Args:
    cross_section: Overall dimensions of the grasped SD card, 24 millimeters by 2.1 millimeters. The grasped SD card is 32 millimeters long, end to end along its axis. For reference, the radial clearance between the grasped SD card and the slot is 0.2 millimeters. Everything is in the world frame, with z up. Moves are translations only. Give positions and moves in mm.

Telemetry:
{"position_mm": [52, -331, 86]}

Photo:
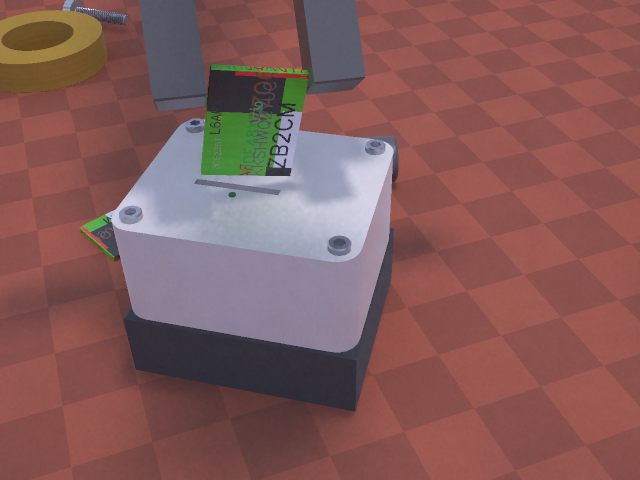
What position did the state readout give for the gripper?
[52, -331, 86]

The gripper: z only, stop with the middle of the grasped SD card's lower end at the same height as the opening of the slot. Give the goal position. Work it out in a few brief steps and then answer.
Now at [52, -331, 86]
Move by [0, 0, -5]
x: 52 + 0 = 52
y: -331 + 0 = -331
z: 86 - 5 = 81
Answer: [52, -331, 81]
